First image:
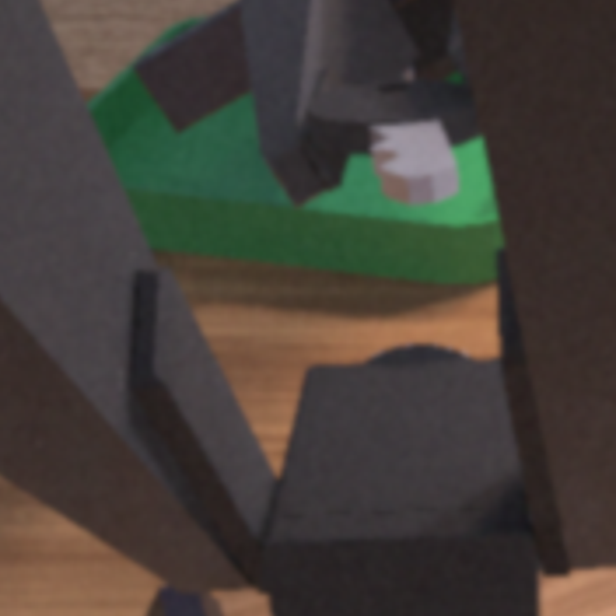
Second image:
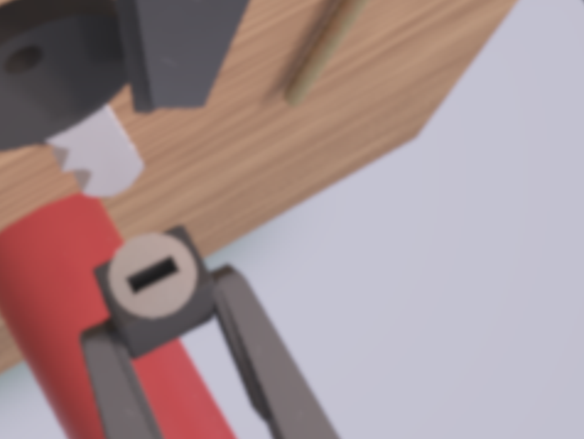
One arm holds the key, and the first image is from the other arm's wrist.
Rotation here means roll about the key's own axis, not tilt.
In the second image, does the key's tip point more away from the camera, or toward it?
Away
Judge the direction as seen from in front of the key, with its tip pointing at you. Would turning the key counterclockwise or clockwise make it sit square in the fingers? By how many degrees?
26° counterclockwise
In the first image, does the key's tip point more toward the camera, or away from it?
Toward
